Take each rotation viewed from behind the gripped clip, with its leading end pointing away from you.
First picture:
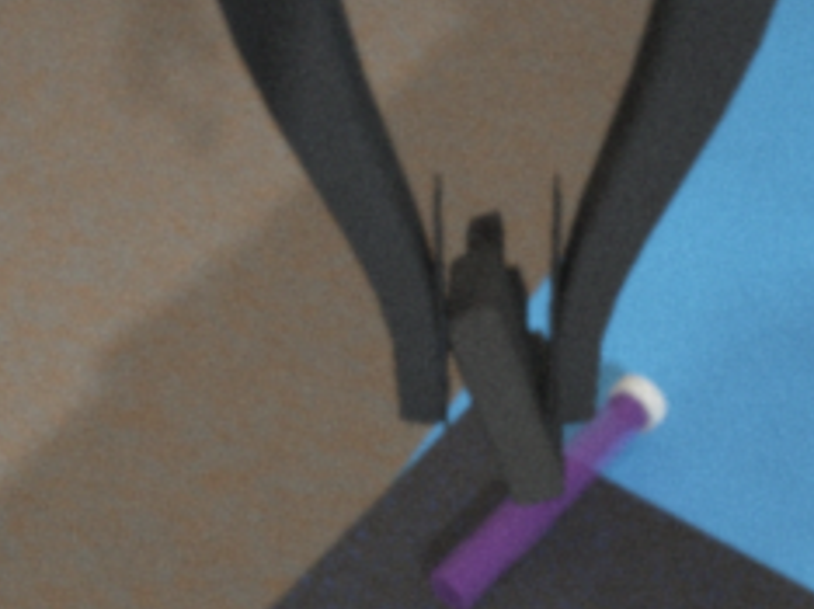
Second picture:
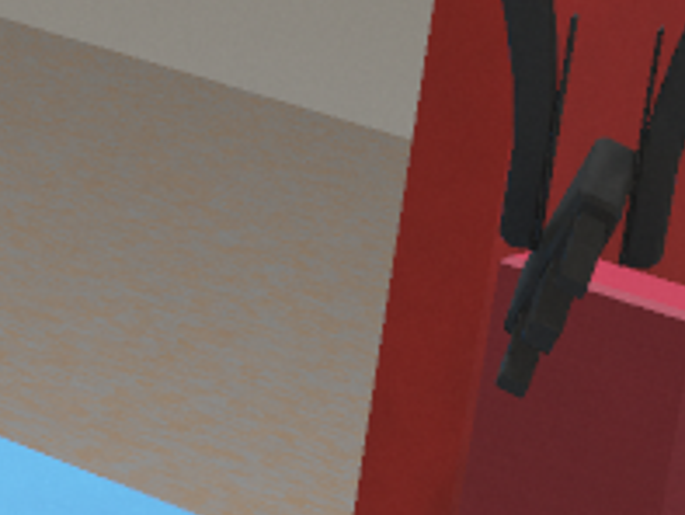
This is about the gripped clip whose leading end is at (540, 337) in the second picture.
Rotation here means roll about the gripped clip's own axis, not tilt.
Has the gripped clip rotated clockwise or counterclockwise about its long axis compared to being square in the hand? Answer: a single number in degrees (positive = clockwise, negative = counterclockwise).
-19
